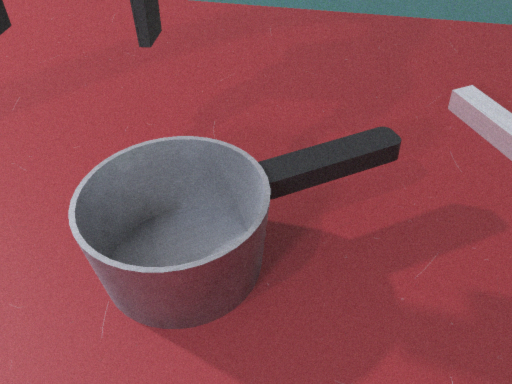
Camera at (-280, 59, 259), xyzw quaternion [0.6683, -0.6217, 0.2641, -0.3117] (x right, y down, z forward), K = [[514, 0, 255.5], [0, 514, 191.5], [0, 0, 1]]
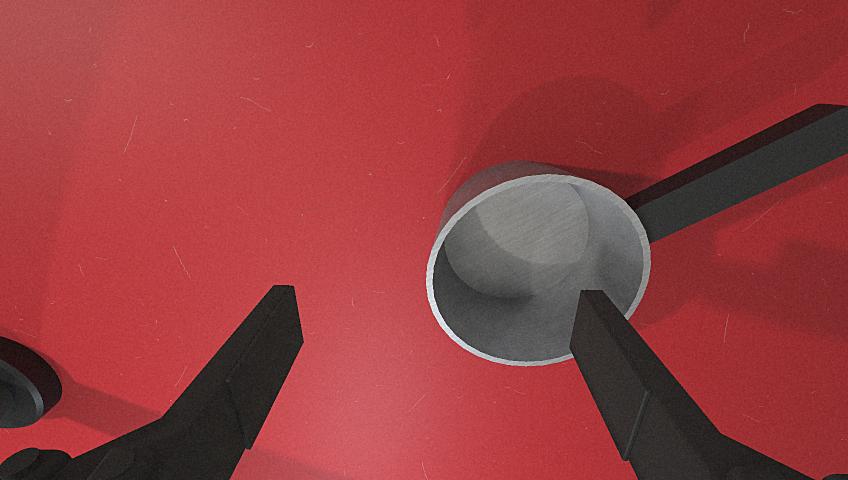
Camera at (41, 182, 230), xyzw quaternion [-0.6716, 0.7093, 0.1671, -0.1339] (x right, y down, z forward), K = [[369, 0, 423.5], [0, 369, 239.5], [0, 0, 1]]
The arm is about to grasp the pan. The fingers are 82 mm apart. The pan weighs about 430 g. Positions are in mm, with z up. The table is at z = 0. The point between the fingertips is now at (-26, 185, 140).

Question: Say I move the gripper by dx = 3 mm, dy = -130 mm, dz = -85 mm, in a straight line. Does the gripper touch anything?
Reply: Yes

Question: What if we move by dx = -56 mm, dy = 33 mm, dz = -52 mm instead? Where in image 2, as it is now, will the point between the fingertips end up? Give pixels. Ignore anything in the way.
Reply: (374, 347)

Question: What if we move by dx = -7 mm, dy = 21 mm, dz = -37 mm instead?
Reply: (383, 277)

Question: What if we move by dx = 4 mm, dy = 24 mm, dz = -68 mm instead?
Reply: (383, 222)

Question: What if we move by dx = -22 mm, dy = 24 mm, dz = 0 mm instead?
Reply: (365, 374)

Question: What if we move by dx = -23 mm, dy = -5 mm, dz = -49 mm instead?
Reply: (449, 292)

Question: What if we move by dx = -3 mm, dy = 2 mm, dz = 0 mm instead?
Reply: (428, 325)

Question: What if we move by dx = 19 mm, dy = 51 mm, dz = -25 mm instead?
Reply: (286, 231)

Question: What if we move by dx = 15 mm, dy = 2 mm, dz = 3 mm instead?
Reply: (424, 279)
